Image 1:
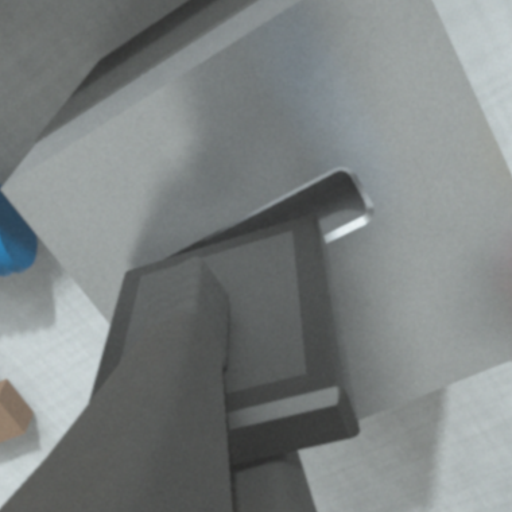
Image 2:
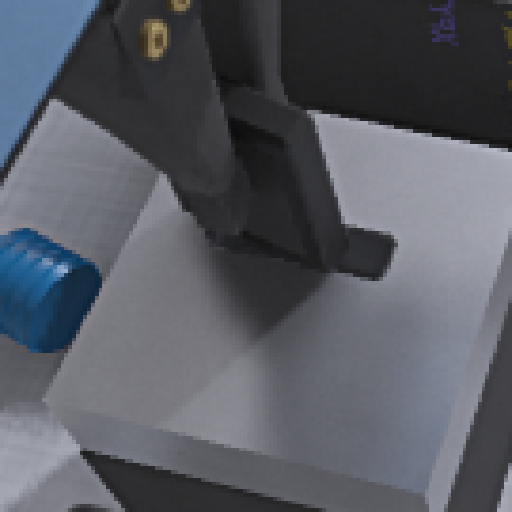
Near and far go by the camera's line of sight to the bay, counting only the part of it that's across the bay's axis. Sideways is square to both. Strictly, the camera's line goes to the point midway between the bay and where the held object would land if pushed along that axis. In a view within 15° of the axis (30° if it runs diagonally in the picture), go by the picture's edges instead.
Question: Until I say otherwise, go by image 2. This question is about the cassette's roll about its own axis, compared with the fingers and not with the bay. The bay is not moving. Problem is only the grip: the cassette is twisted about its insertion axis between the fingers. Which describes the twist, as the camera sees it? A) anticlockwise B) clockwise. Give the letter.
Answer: B
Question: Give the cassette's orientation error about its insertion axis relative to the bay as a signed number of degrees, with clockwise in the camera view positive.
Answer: 12°
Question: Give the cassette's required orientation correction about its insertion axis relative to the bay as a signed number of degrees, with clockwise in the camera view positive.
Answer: -12°
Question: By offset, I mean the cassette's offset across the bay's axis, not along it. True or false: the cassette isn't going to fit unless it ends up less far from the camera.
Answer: True
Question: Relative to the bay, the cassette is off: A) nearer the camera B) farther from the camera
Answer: B
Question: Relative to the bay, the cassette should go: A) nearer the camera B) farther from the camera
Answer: A
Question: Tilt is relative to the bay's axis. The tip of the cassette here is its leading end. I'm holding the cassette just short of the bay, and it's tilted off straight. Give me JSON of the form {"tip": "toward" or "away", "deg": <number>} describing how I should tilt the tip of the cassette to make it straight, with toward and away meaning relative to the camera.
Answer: {"tip": "toward", "deg": 2}
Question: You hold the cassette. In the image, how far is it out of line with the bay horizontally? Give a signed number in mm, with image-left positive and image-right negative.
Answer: +5.7 mm
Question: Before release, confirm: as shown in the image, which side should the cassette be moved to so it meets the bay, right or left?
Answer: Right
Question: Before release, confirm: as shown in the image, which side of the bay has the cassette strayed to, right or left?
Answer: Left
